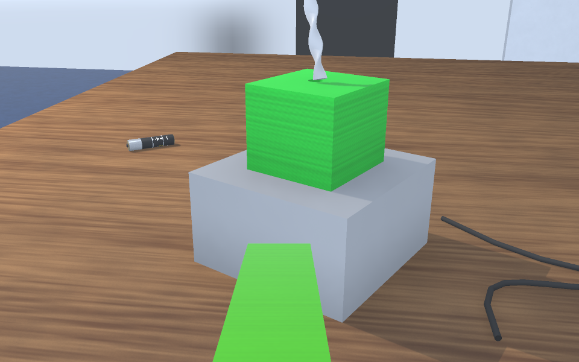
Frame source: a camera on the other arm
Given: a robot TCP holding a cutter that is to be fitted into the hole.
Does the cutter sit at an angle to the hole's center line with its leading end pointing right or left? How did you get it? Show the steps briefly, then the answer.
Leading end at (320, 79)
30 mm back along its center line: (313, 23)
If it were straight, that would be at (321, 21)
The difference has a component of 8.6 px left
At about 1.88 px/mm, that's 8.6 / 1.88 = 4.6 mm
Its upper end leans asin(4.6 / 30) = 9° that way, so its leading end points right
=> Right
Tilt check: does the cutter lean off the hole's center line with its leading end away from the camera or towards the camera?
Towards
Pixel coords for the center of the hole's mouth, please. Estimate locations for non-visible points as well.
(315, 80)
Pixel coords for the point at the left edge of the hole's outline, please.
(308, 80)
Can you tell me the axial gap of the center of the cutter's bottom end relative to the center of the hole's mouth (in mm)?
1.9 mm
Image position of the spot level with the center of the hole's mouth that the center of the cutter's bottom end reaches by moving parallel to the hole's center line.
(320, 82)
